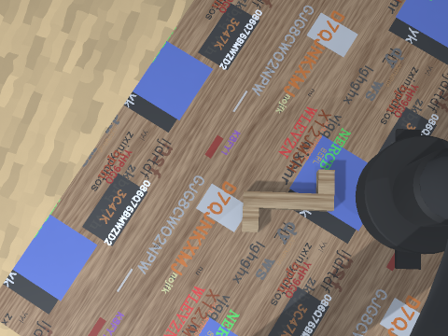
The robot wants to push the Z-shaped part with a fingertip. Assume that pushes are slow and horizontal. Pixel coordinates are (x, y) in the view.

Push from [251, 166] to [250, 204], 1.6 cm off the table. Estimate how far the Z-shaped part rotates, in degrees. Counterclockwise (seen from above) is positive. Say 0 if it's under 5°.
17

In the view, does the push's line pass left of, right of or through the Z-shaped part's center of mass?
Left of it

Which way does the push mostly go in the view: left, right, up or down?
down
